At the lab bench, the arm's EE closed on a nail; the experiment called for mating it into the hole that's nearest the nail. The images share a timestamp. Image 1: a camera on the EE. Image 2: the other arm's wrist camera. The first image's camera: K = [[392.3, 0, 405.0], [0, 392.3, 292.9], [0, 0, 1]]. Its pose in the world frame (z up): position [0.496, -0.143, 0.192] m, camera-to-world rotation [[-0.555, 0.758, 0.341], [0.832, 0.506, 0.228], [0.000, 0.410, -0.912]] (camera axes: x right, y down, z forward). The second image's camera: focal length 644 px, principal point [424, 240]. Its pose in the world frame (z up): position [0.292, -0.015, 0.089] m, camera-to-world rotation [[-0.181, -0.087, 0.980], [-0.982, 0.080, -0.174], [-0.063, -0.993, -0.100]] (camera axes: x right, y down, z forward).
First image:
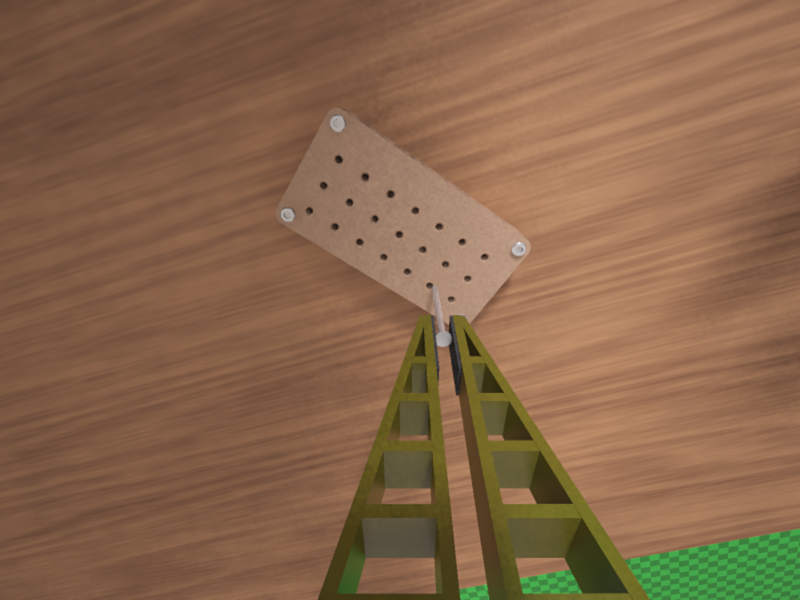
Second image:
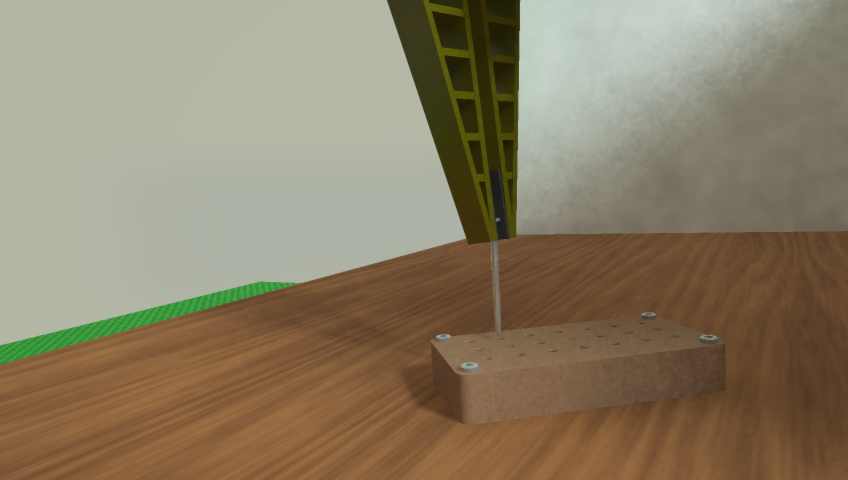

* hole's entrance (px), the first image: [429, 286]
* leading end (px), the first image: [433, 285]
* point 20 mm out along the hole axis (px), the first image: [432, 304]
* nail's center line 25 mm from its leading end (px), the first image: [437, 308]
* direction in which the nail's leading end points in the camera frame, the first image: [0.00, -0.41, 0.91]
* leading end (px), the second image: [498, 336]
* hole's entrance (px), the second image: [499, 338]
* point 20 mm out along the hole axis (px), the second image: [497, 292]
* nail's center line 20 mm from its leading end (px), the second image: [496, 290]
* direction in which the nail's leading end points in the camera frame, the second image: [0.06, 0.99, 0.10]
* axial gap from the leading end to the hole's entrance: 1.2 mm
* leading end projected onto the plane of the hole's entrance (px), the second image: [498, 339]
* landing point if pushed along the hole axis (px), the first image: [433, 284]
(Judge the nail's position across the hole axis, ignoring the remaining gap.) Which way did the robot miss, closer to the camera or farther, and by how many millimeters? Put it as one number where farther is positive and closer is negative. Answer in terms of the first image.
-0.7 mm
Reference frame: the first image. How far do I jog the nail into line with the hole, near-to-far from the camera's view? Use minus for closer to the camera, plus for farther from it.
+0.7 mm
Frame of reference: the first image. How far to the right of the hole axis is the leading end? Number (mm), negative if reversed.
2.2
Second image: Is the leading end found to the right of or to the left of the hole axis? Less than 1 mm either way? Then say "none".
none
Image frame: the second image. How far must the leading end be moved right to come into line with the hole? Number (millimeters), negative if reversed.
0.5
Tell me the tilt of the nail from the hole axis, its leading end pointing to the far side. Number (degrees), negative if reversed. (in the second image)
0
